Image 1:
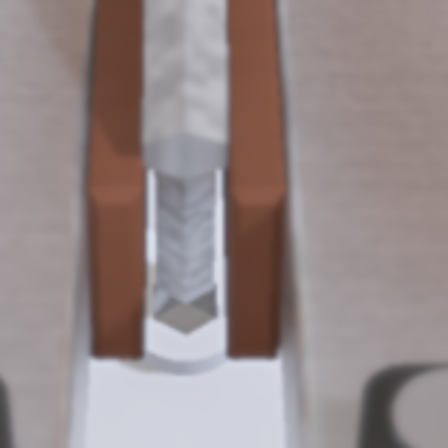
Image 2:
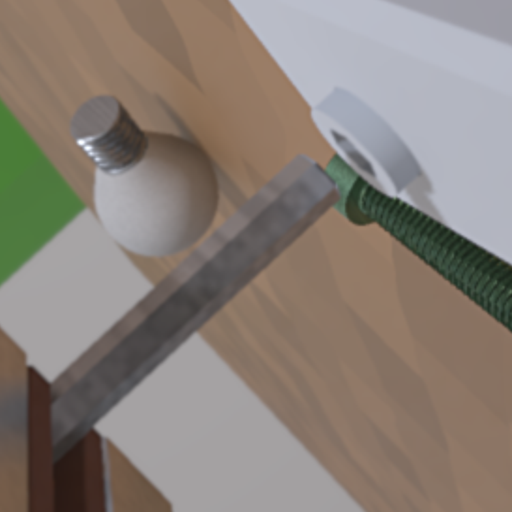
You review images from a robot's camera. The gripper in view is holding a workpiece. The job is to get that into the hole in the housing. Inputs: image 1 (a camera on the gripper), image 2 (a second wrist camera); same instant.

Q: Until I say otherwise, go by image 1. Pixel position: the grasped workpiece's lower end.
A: (185, 275)
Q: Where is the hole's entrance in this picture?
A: (185, 301)
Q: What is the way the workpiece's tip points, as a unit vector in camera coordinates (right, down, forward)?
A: [0.00, 0.59, 0.81]
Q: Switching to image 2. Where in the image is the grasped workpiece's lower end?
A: (322, 173)
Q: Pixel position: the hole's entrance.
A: (353, 153)
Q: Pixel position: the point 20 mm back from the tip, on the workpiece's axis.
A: (92, 385)
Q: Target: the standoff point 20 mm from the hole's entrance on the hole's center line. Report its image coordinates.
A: (122, 366)
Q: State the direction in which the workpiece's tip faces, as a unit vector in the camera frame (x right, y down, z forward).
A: [0.74, -0.67, 0.02]
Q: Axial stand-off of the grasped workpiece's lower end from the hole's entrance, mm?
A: 2 mm
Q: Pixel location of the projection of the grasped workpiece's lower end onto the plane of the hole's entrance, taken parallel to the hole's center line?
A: (348, 150)
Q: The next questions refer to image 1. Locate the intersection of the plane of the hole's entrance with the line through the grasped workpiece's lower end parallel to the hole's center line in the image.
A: (185, 291)
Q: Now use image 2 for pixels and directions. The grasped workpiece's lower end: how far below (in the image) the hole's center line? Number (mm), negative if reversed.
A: 0
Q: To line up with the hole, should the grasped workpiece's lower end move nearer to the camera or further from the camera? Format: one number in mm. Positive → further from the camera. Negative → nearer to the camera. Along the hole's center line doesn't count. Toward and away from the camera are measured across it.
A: -1
